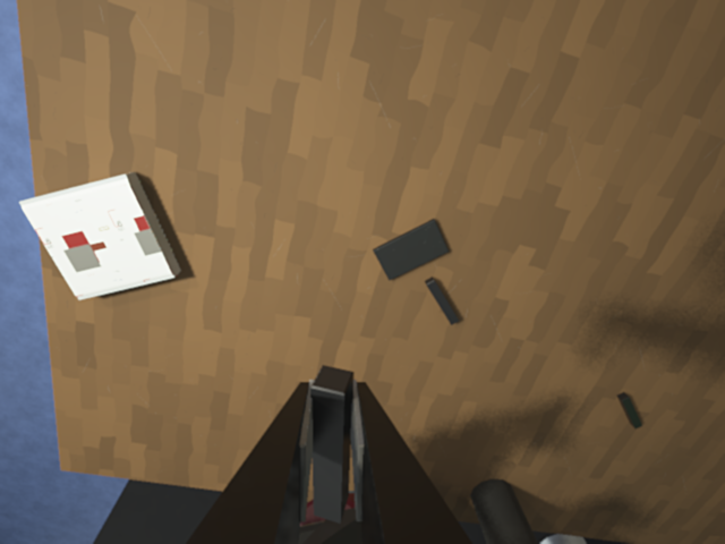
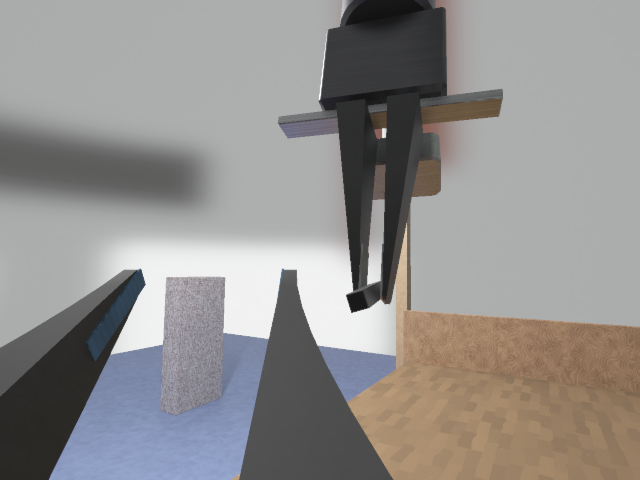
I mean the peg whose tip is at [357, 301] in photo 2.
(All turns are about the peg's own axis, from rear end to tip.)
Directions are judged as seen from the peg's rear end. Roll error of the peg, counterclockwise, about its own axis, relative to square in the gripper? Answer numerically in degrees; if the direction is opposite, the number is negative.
-18
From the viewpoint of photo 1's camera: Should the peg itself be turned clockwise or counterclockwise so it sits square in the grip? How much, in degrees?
counterclockwise, 18°
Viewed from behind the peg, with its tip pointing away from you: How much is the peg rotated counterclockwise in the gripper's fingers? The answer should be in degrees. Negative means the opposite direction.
-18
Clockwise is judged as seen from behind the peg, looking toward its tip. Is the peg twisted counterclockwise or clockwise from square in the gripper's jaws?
clockwise
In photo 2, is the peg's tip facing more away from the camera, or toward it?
toward
